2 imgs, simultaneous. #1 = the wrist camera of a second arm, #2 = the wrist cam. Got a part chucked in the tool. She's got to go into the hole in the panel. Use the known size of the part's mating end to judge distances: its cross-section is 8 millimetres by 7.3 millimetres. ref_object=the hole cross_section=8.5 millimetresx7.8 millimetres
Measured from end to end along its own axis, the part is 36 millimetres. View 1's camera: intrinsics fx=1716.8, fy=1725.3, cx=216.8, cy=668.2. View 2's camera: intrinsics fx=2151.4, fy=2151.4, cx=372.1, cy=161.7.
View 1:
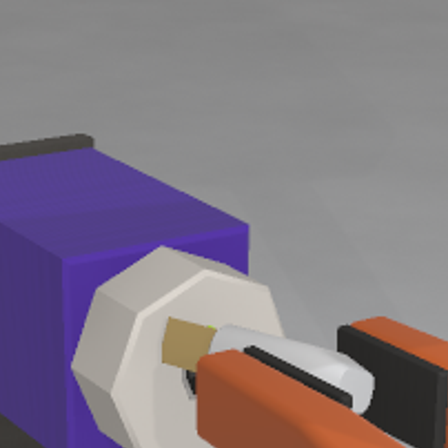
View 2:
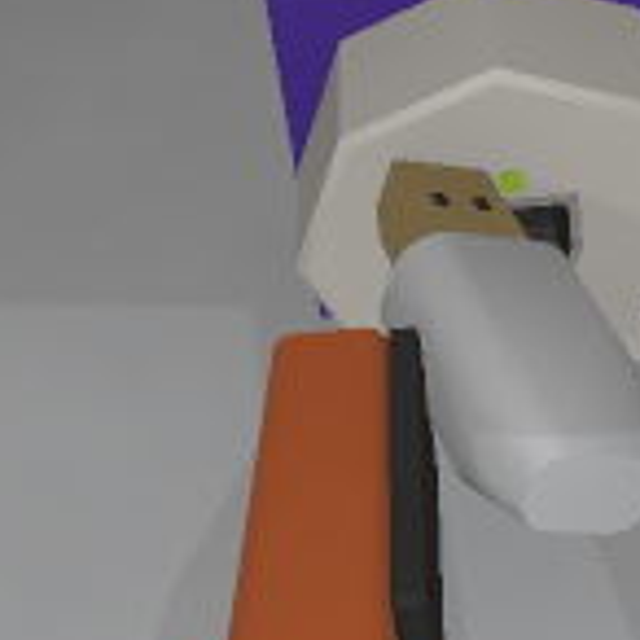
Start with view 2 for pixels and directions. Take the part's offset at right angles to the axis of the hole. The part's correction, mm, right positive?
7 mm
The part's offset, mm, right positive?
-7 mm
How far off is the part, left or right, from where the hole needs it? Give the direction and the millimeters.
7 mm left
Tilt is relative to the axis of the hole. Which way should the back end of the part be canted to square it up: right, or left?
It should be canted left.
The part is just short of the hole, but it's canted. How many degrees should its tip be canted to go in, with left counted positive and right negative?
-16°
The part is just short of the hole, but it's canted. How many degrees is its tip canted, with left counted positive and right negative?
+16°
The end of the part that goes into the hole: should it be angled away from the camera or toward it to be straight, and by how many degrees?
Toward the camera, 4°
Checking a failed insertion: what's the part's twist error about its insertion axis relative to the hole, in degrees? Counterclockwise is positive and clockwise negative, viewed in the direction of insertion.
-24°
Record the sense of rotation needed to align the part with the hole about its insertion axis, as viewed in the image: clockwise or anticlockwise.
anticlockwise
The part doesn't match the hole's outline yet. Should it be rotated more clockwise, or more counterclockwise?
It should be rotated more counterclockwise.
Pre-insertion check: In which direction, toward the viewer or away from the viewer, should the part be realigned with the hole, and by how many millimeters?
Away from the viewer, 6 mm
